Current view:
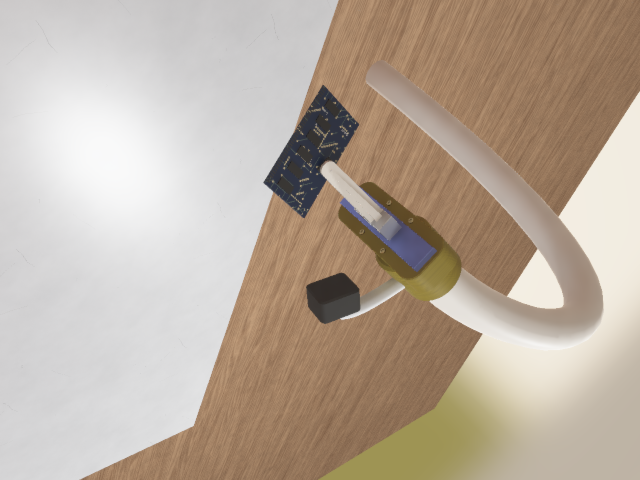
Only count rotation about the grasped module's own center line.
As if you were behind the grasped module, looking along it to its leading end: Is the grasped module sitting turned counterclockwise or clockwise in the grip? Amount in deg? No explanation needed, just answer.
Clockwise, 19.8°
